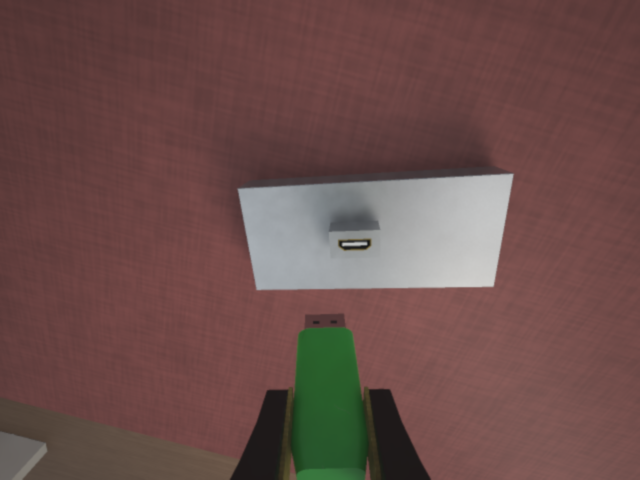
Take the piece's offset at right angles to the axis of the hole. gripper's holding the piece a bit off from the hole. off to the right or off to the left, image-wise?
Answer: to the left

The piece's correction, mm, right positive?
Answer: 10.6 mm

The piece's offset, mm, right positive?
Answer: -10.6 mm

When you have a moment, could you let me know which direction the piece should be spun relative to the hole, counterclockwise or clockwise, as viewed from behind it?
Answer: Counterclockwise

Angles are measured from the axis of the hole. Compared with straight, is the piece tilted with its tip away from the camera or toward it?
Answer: It's tilted with its tip toward the camera.

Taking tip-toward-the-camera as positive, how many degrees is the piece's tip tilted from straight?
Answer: 5 degrees

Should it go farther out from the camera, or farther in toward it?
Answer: Farther in toward the camera, 13.1 mm.

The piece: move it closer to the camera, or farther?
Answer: Closer

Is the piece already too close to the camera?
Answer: No

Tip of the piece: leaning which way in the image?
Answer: Left
